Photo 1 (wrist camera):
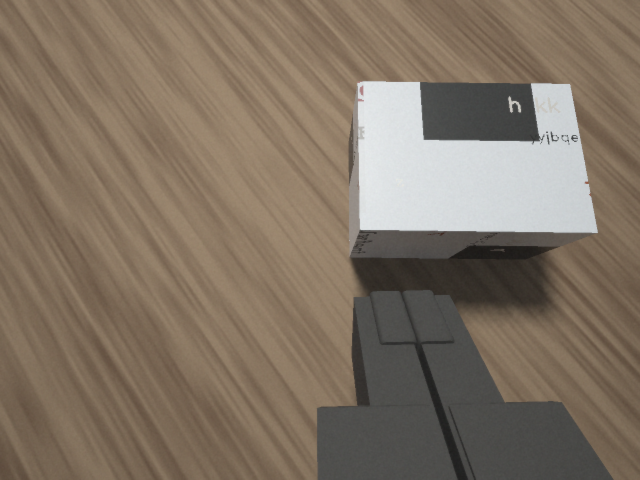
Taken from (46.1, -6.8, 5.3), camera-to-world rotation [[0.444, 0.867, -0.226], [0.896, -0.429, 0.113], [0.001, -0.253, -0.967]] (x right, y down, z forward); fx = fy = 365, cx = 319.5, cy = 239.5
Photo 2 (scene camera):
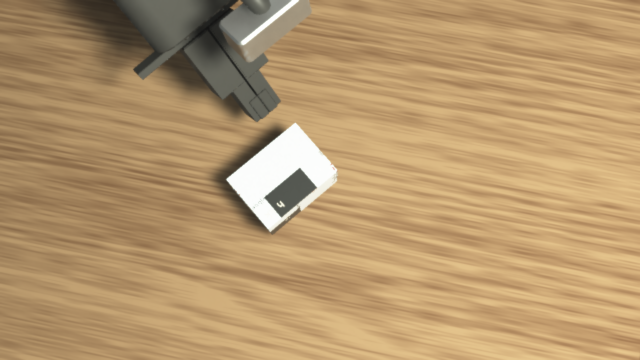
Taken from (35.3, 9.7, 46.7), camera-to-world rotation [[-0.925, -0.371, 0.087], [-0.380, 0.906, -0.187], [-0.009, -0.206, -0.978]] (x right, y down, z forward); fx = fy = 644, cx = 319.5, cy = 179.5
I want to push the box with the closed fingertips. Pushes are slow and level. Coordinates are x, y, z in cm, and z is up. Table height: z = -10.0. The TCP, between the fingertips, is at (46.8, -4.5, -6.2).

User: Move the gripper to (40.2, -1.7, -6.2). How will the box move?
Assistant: It slides, and turns clockwise by about 45° (seen from above).

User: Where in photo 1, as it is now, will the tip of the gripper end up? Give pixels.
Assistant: (373, 119)

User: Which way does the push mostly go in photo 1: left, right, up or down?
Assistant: up
